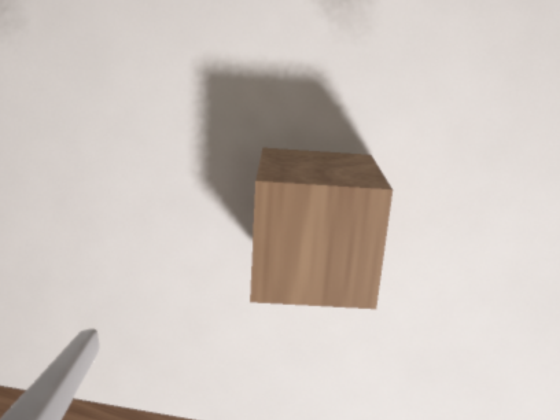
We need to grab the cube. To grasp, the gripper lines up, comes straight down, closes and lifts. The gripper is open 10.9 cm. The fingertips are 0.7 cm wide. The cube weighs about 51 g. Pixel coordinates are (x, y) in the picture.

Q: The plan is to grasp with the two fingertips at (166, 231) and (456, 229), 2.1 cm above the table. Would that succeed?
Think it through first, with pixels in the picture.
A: Way in: clear.
The fingers overlap it by 2.2 cm from their tips.
Width at the pads: 4.3 cm
Once gripped, the pads press on it head-on.
Weight: about 51 g
Center of mass: (315, 222), 0.4 cm horizontally from the middle of where it's gripped
The pads can hold that.
Answer: Yes
